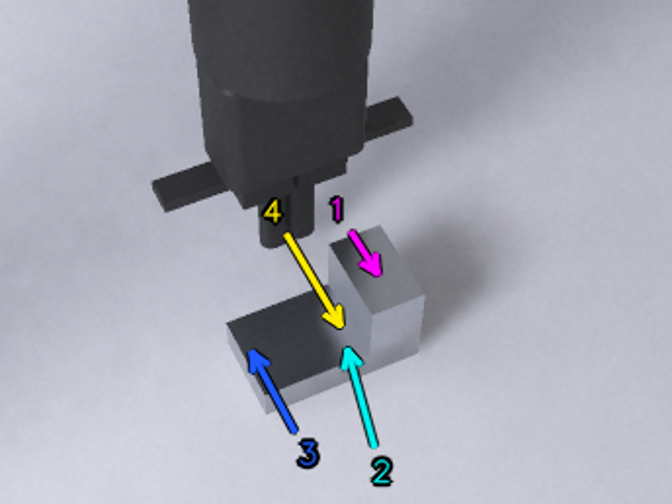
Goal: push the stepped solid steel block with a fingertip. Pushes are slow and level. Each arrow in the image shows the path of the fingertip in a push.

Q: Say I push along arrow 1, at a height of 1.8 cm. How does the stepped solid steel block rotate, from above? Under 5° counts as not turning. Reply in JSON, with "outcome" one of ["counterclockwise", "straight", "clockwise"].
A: {"outcome": "clockwise"}
